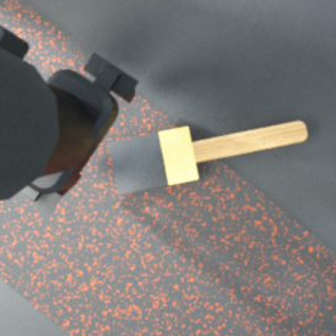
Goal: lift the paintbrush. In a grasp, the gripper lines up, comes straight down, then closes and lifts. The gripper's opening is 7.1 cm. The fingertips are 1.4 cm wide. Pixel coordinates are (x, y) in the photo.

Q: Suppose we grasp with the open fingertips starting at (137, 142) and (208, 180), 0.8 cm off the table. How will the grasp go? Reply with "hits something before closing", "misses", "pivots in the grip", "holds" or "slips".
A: hits something before closing
